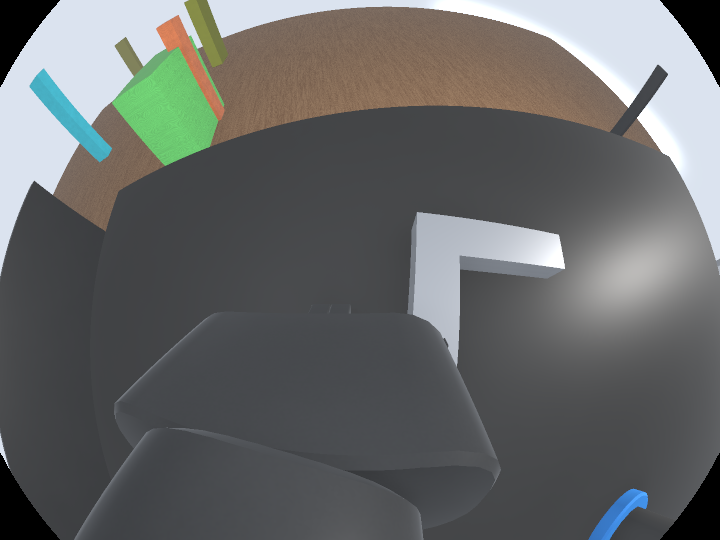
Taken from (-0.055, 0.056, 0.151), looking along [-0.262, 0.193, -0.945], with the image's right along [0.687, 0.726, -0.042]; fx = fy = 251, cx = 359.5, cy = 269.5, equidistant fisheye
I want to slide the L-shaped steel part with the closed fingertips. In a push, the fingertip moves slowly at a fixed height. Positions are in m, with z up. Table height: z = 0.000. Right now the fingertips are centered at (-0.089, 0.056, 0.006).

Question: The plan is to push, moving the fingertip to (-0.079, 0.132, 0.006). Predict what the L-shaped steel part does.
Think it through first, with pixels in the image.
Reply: The push goes from (331, 309) to (429, 238).
In the image, it goes mostly right.
The center of mass is at (468, 286).
The push's line passes above the center of mass.
Pushing right, above the center of mass, turns it clockwise.
Answer: It slides, and turns clockwise by about 15° (seen from above).
